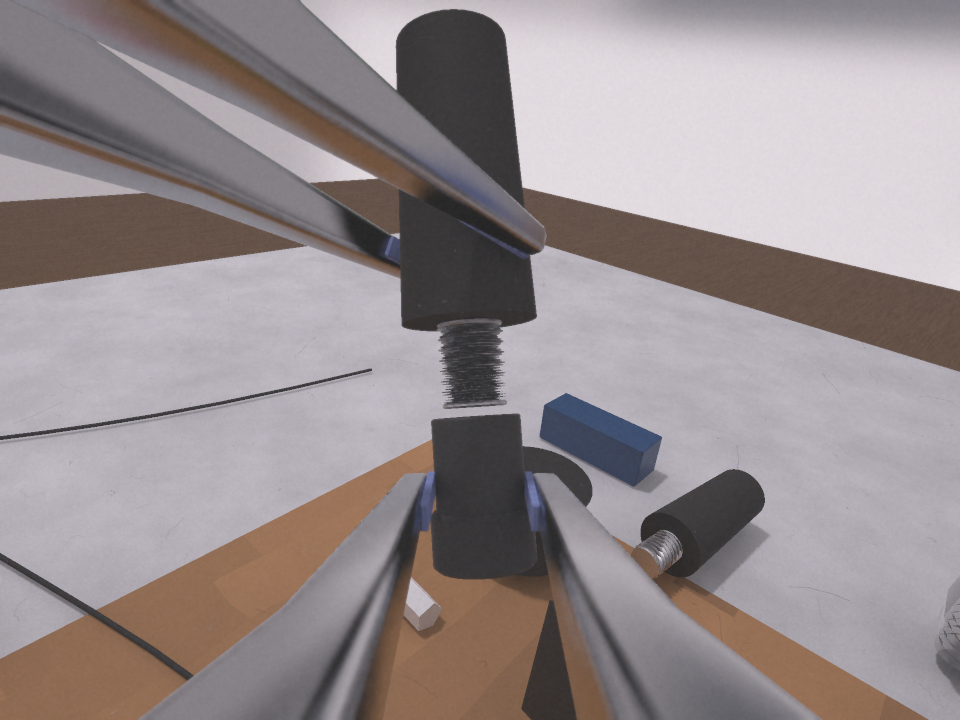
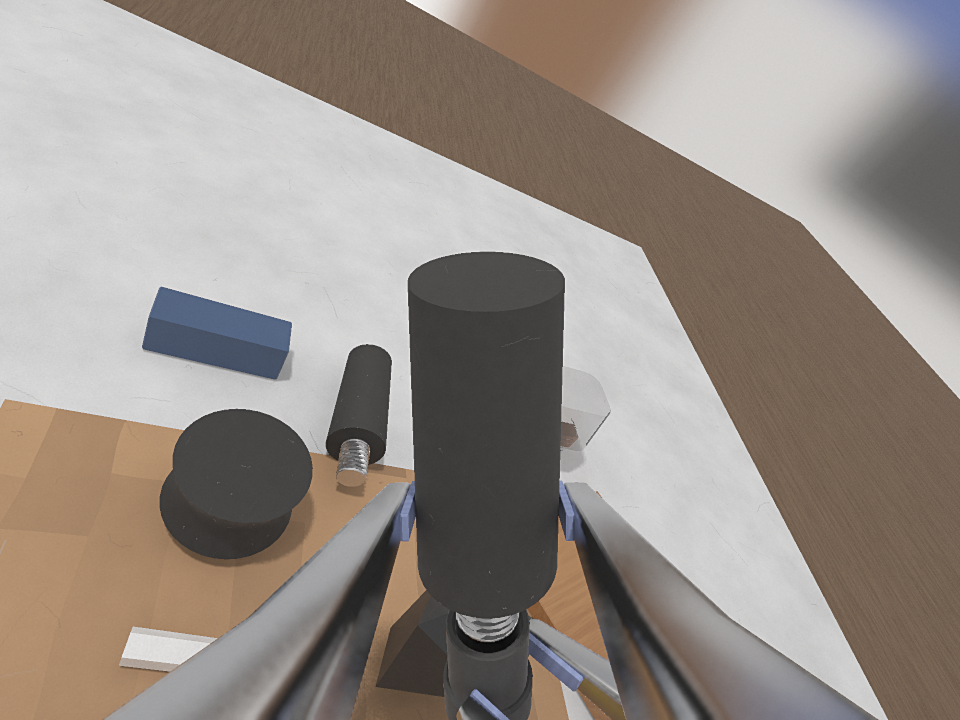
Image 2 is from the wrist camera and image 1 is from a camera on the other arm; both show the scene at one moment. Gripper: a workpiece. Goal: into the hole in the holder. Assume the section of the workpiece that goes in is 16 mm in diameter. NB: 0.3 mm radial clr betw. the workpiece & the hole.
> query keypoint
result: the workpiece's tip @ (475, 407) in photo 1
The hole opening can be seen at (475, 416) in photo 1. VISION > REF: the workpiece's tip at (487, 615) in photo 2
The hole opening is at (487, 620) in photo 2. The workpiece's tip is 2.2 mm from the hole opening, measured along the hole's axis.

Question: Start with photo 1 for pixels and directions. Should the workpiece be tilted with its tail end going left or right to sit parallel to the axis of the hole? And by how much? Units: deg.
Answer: 0°
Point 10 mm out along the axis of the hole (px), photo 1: (472, 374)
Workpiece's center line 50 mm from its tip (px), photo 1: (461, 202)
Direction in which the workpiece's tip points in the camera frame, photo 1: [0.07, 0.99, -0.08]
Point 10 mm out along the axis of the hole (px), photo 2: (487, 594)
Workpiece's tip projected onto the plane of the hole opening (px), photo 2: (487, 620)
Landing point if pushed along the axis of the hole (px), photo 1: (475, 416)
